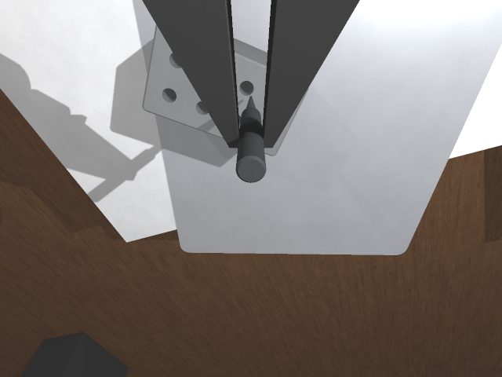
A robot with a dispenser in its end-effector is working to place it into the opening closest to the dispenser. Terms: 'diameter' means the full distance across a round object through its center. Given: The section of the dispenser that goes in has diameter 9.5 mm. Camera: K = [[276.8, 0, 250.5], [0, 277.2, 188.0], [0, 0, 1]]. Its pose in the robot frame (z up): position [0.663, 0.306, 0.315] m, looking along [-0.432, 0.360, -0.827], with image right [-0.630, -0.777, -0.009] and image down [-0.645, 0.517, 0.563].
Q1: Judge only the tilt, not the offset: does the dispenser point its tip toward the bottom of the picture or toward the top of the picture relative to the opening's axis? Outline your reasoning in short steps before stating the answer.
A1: Tip at (250, 96)
50 mm back along its center line: (250, 115)
If it were straight, that would be at (250, 118)
The difference has a component of 3.4 px toward the top of the picture
At about 1.49 px/mm, that's 3.4 / 1.49 = 2.3 mm
Its back end leans asin(2.3 / 50) = 3° that way, so its tip points toward the bottom of the picture
So: down
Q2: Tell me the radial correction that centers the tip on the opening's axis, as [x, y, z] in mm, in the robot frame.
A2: [5.8, 0.1, 0.0]
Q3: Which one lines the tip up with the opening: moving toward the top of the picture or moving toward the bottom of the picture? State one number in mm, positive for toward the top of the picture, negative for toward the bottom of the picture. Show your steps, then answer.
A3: Tip at (250, 96), opening at (246, 88)
Gap along the axis ≈ 8.6 mm
Pushed straight in, it lands at (251, 93)
Its miss has a component of 5.5 px toward the bottom of the picture
Scale that way ≈ 1.24 px/mm
Offset = 5.5 / 1.24 = 4.4 mm
So: +4.4
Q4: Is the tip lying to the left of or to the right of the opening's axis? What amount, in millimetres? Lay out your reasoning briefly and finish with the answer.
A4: Tip at (250, 96), opening at (246, 88)
Gap along the axis ≈ 8.6 mm
Pushed straight in, it lands at (251, 93)
Its miss has a component of 4.5 px to the right
Scale that way ≈ 1.21 px/mm
Offset = 4.5 / 1.21 = 3.7 mm
So: 3.7 mm right
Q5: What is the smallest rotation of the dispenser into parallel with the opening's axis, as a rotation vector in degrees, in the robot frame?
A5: [-2, -2, 0]
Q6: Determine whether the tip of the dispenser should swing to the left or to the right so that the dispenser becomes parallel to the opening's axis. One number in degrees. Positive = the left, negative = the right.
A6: -1
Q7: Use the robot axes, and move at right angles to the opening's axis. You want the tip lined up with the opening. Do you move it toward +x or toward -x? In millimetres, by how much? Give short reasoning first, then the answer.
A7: Move to the right ≈ -3.7 mm, along [-0.63, -0.78, 0.00]
Move toward the bottom of the picture ≈ -4.4 mm, along [-0.78, 0.63, 0.00]
x: -3.7 × -0.63 + -4.4 × -0.78 = 5.8 mm
So: 5.8 mm +x
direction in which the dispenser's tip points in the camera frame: [0.00, -0.52, 0.85]
